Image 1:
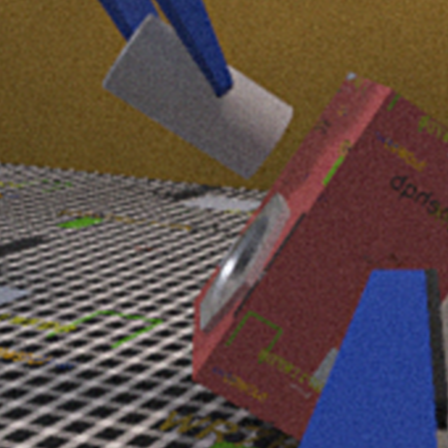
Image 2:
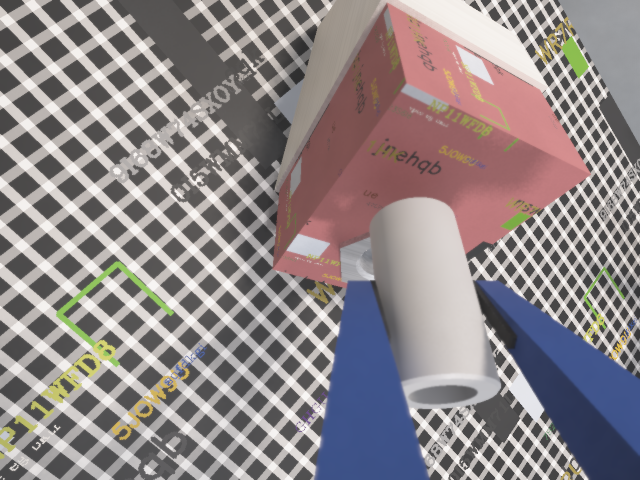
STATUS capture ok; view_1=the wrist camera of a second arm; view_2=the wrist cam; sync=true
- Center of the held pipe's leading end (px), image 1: (269, 143)
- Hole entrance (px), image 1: (240, 258)
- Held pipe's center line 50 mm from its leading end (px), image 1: (144, 61)
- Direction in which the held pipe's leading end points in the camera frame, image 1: [0.80, 0.54, 0.27]
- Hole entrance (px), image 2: (393, 264)
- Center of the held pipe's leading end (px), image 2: (411, 226)
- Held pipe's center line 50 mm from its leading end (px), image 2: (437, 368)
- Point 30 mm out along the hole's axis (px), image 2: (401, 325)
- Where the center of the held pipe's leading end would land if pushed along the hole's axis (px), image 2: (407, 202)
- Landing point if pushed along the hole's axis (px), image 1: (295, 160)

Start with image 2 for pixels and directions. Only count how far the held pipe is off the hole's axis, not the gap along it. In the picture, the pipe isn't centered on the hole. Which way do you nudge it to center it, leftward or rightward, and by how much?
Leftward, 9.2 mm

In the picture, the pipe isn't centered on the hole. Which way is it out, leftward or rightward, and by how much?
Rightward, 9.2 mm

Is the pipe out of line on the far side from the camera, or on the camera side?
On the camera side, 39.6 mm.

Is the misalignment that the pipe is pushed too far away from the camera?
No

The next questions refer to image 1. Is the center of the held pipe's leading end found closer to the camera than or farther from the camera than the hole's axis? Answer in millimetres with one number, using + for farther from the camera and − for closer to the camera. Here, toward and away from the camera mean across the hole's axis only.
13.7

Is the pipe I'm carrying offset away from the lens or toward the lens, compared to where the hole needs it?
It's offset away from the lens.
